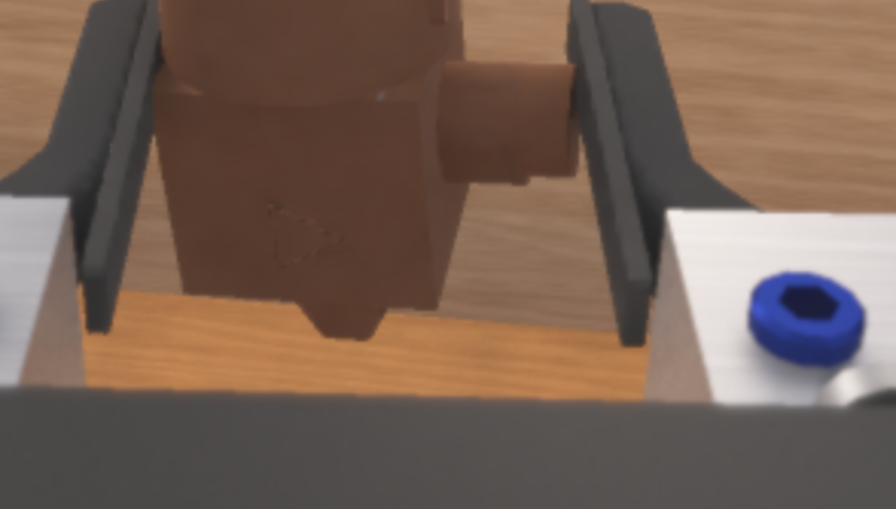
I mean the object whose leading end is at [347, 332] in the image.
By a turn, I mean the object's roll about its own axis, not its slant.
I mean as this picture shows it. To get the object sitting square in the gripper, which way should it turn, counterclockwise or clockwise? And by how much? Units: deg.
11° counterclockwise

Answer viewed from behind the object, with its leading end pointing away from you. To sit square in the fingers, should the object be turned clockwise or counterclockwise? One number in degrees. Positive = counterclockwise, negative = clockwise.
+11
